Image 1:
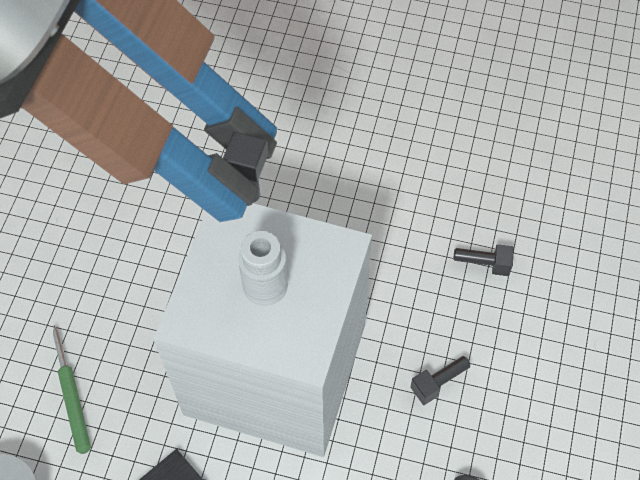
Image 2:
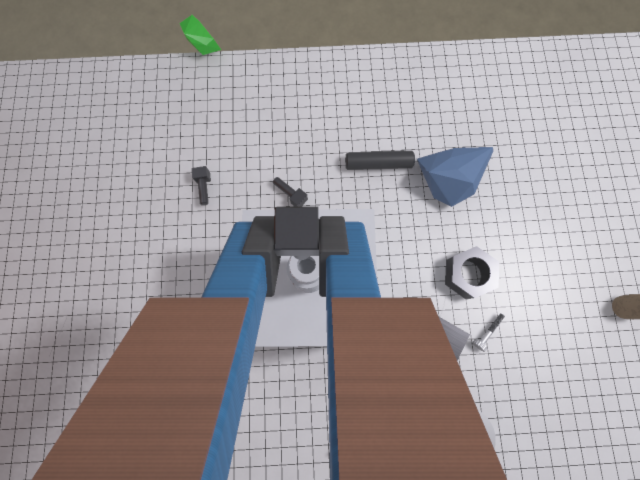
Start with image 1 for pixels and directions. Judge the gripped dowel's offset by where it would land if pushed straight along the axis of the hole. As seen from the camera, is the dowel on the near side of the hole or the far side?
far

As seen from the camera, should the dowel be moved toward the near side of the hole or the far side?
near

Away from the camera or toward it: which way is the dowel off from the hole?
away

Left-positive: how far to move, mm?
-1.2 mm
